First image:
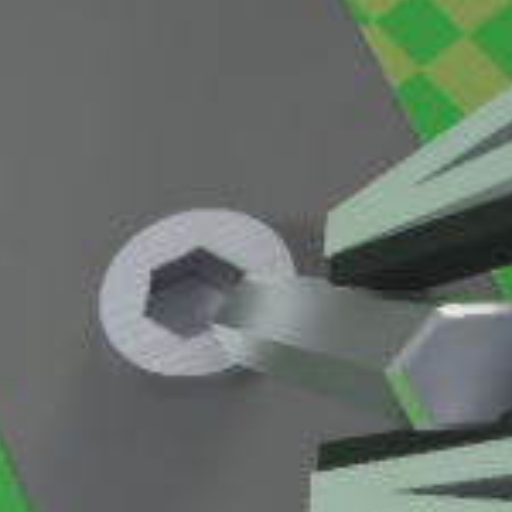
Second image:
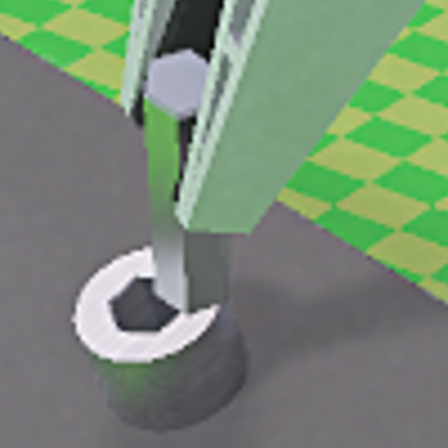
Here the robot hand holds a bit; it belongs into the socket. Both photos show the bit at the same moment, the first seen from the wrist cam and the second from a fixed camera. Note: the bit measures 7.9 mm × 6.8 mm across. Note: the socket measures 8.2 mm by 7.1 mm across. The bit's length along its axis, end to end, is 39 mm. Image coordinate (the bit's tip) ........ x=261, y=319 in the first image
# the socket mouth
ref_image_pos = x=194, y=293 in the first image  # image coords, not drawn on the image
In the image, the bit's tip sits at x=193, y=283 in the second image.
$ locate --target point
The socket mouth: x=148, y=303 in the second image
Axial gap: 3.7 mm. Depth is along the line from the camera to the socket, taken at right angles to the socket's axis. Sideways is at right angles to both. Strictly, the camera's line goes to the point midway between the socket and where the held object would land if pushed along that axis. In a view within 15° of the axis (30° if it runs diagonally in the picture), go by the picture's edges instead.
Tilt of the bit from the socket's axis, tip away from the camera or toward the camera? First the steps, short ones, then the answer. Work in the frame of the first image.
Tip at x=261, y=319
30 mm back along its center line: x=405, y=352
If it were straight, that would be at x=340, y=195
The difference has a component of 130.1 px toward the camera
At about 17.65 px/mm, that's 130.1 / 17.65 = 7.4 mm
Its back end leans asin(7.4 / 30) = 14° that way, so its tip points away from the camera
Answer: Away
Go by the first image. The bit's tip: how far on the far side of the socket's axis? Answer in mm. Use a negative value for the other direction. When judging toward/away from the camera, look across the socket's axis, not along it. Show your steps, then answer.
The first image: tip at x=261, y=319, socket at x=194, y=293
The second image: tip at x=193, y=283, socket at x=148, y=303
Let g be the gap along the axis, d the offset away from the first image's camera, and s the offset to the right in the first image
s ≈ 5.7 mm
In the first image it looks -1.0 mm out along the axis: 0.27 g + 0.96 d - 0.08 s = -1.0
In the second image it looks 0.2 mm out along the axis: 0.71 g + 0.66 d - 0.23 s = 0.2
Solving: g = 3.6 mm, d = -1.6 mm
Answer: -1.6
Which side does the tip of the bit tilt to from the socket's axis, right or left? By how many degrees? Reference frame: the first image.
14 deg left
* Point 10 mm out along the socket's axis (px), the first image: x=208, y=259
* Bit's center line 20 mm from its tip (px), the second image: x=188, y=182
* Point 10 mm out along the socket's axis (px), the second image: x=120, y=235
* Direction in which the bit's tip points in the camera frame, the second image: [0.07, 0.54, 0.84]
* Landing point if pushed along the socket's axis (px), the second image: x=203, y=308
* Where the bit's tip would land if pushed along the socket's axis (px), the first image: x=254, y=329
